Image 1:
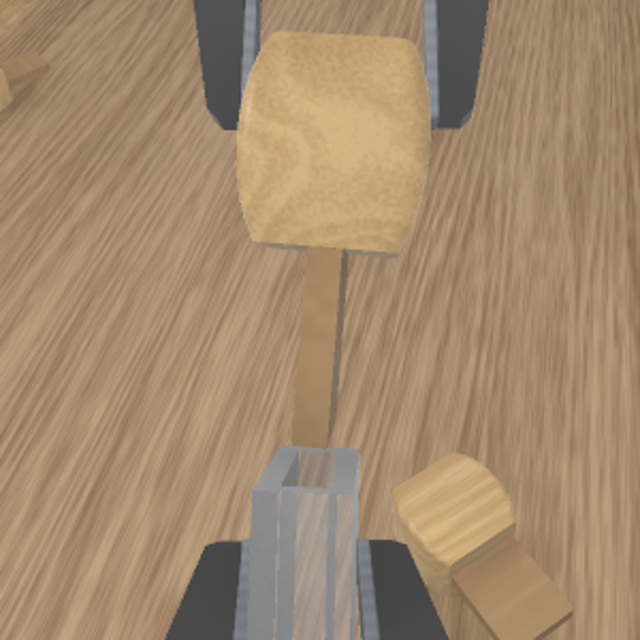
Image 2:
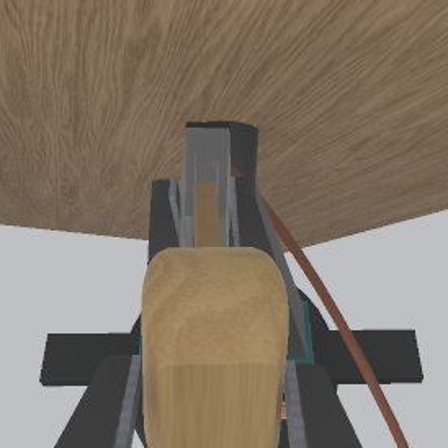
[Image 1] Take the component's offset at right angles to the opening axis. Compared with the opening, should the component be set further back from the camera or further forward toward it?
Further forward

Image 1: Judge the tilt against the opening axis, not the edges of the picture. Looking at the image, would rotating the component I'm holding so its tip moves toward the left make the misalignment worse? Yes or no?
Yes
